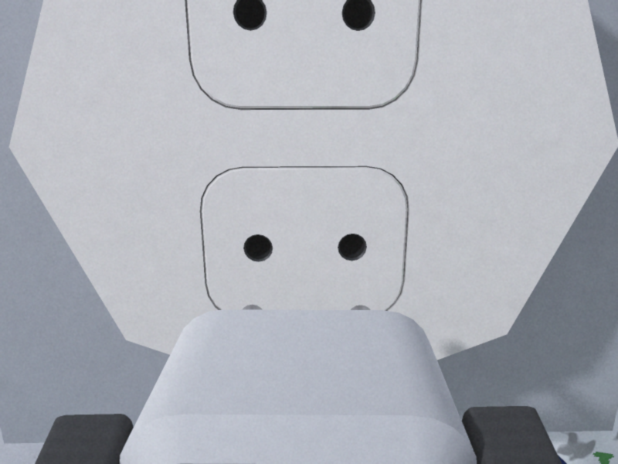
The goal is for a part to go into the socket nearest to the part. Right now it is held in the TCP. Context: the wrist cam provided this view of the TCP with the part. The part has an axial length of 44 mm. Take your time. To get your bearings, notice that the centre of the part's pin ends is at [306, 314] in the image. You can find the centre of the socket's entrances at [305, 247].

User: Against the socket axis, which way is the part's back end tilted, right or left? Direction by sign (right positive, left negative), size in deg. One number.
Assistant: -2
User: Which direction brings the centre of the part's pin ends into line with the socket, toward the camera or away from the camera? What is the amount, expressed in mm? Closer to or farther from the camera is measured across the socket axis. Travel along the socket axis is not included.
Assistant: Toward, 7 mm
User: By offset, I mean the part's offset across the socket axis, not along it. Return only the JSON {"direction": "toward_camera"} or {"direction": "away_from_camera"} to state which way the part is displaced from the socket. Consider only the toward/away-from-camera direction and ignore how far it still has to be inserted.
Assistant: {"direction": "away_from_camera"}
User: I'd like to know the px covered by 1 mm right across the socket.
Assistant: 5.0
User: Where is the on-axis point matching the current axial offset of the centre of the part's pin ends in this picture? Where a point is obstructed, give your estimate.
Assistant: [306, 278]
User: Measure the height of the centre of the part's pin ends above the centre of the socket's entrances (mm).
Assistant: 15 mm
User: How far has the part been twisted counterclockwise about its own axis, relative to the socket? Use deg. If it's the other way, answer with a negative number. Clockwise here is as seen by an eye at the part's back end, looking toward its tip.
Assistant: 0
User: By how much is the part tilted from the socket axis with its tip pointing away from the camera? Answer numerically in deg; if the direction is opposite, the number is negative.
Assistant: 0
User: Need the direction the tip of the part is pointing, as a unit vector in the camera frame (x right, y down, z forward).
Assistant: [0.01, -0.31, 0.95]
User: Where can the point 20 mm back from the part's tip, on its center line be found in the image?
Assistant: [303, 381]
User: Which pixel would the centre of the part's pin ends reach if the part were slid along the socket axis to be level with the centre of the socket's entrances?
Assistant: [304, 279]
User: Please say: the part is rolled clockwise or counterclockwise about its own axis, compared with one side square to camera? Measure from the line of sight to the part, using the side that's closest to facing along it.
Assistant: Counterclockwise
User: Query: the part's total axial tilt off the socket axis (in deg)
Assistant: 2°
